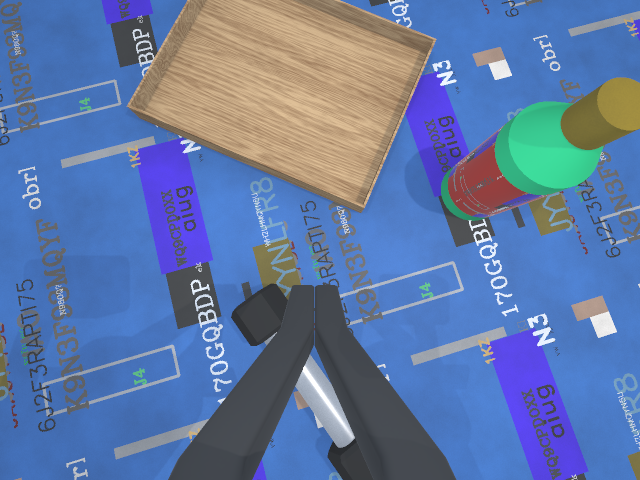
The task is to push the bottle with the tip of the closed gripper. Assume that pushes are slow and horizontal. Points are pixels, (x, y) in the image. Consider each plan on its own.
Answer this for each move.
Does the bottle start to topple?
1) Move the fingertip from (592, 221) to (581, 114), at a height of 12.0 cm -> Yes
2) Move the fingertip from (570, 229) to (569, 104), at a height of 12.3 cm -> Yes
